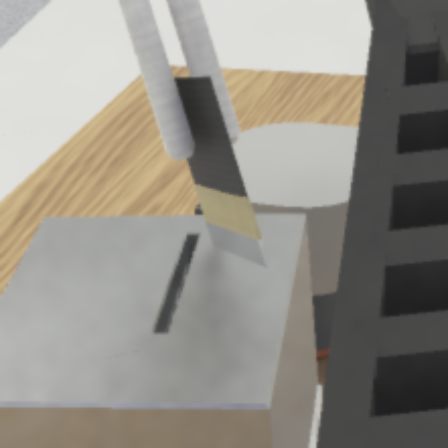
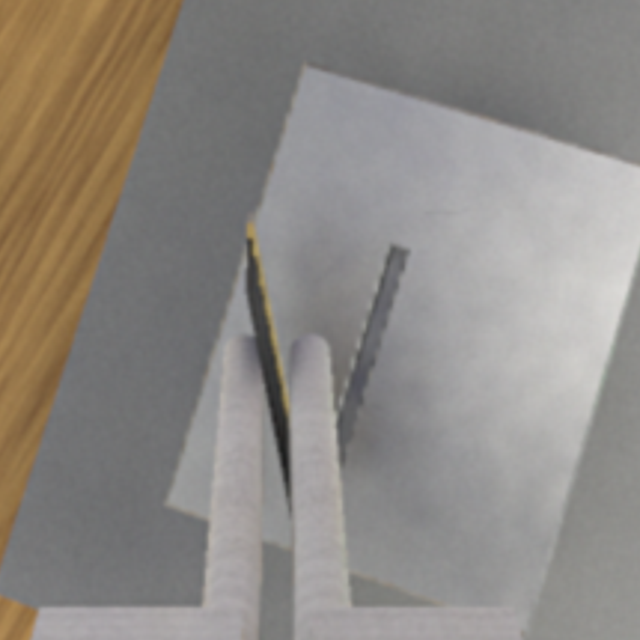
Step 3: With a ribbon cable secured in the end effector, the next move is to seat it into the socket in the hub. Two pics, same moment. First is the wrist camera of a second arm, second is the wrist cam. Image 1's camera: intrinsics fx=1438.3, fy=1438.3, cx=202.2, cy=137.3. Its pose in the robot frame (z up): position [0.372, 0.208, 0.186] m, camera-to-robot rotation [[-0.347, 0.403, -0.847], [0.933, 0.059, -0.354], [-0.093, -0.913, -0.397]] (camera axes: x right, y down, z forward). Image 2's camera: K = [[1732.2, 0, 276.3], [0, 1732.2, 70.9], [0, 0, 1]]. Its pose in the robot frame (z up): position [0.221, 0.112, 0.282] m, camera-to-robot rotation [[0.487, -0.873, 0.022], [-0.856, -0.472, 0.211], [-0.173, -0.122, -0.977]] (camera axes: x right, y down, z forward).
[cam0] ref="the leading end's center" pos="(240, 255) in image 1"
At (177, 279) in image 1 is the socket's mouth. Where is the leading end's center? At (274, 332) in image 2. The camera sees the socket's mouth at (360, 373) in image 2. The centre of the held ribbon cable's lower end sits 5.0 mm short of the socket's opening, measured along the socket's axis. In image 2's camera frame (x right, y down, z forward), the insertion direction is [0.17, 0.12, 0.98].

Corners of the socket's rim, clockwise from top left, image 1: (187, 232), (199, 232), (166, 332), (152, 332)
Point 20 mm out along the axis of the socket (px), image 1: (163, 158)
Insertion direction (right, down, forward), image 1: [0.09, 0.91, 0.40]
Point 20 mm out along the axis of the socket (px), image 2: (335, 382)
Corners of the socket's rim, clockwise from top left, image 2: (391, 245), (407, 250), (329, 502), (312, 496)
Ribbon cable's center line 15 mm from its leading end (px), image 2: (274, 381)
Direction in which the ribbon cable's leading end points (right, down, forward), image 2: [0.00, -0.19, 0.98]
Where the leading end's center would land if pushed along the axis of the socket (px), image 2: (282, 331)
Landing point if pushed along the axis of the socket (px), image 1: (242, 284)

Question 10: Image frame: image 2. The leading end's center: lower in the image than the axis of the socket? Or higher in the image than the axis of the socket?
Higher

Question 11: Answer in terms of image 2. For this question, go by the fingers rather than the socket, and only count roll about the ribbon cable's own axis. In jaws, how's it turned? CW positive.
-11°

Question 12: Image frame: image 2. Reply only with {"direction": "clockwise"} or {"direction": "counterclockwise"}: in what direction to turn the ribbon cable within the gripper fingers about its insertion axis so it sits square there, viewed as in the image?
{"direction": "clockwise"}

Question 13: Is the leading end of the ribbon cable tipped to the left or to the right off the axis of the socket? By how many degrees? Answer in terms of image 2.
9° left

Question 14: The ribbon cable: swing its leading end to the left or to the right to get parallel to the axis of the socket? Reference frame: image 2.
Right

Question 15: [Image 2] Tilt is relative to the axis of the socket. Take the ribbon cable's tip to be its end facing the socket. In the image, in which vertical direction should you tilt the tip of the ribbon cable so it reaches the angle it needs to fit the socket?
Down

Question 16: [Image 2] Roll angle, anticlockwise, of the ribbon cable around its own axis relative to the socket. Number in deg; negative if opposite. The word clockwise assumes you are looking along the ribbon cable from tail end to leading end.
27

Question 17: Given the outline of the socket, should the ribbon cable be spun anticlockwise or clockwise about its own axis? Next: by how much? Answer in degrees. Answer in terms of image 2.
27° clockwise

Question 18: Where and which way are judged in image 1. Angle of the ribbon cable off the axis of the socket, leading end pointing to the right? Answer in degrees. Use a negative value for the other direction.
12

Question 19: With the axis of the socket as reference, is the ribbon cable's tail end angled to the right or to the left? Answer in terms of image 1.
Left
